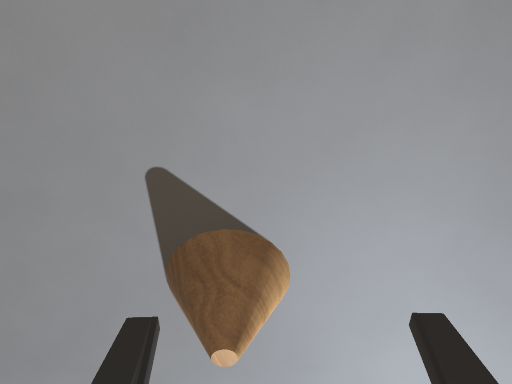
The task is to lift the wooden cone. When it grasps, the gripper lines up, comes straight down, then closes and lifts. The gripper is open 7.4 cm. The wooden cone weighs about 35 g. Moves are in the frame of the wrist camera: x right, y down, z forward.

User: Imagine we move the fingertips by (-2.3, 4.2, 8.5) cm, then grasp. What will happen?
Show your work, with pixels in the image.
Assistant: Open fingertips: (150, 357) and (302, 355)
Their height above the table: 2.7 cm
Way in: clear.
Between the pads: nothing. They close 0.7 cm to the side of it.
Answer: The fingers miss it, and close on air.

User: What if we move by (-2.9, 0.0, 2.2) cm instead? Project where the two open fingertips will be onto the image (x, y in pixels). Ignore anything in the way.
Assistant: (90, 302) and (304, 299)

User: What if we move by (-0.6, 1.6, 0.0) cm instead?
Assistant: (140, 375) and (391, 371)

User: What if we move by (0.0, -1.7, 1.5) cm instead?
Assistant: (168, 258) and (393, 255)

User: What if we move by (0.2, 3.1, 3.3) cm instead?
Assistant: (183, 378) and (383, 375)

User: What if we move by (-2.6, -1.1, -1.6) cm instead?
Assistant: (43, 298) and (330, 294)

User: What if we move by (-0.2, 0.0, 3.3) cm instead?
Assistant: (174, 295) and (374, 292)
